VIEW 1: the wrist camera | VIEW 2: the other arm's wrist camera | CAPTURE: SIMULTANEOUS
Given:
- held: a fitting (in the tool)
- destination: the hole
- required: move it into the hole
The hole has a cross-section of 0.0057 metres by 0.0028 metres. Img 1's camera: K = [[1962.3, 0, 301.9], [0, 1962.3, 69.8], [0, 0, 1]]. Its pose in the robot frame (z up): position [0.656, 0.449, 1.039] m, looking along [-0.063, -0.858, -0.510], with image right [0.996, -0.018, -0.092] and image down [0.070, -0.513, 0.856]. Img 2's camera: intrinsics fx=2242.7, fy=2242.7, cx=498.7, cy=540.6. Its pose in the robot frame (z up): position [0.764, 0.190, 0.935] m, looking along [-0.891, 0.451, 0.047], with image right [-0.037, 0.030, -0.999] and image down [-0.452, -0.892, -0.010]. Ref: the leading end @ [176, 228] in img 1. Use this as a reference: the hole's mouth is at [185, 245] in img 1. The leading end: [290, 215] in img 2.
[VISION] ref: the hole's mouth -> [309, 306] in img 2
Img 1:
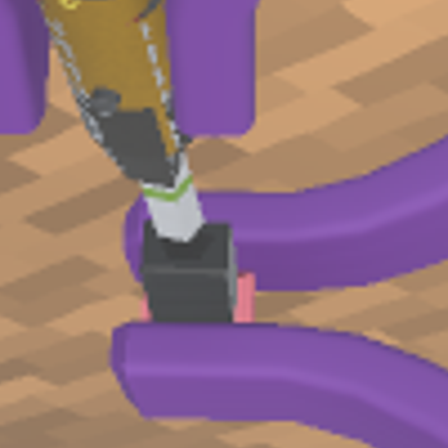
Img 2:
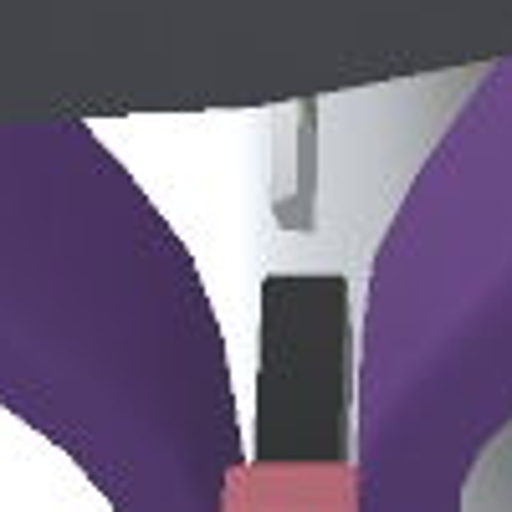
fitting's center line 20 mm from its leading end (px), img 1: [147, 135]
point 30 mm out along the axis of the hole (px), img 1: [159, 101]
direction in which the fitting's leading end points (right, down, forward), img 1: [0.07, 0.47, 0.88]
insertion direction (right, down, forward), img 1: [0.02, 0.49, 0.87]
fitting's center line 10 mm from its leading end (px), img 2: [293, 106]
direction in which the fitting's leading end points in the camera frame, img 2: [0.02, 0.87, -0.49]
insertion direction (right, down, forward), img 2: [0.00, 0.89, -0.45]
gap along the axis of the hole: 7.7 mm
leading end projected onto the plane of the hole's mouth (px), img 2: [285, 307]
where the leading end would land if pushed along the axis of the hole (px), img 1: [182, 260]
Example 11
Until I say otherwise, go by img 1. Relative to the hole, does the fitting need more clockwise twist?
No.
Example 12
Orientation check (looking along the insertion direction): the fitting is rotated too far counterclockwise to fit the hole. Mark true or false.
False
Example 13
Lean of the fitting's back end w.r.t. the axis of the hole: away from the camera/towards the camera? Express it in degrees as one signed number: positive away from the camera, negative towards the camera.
-1
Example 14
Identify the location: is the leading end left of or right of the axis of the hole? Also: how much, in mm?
left, 0.5 mm
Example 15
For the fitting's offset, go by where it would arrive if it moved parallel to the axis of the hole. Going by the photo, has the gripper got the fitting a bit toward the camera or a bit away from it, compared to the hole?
A bit toward the camera, 1.6 mm.
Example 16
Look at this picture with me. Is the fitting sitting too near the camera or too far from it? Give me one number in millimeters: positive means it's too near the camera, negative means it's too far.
+1.6 mm
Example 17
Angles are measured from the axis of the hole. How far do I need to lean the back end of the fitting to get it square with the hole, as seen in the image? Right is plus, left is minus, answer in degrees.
3°
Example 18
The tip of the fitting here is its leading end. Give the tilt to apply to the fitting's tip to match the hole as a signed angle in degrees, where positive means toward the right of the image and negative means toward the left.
-3°
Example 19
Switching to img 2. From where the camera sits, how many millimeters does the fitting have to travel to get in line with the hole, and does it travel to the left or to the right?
1.6 mm, to the right
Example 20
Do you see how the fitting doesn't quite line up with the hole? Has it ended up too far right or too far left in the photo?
It's ended up too far left.
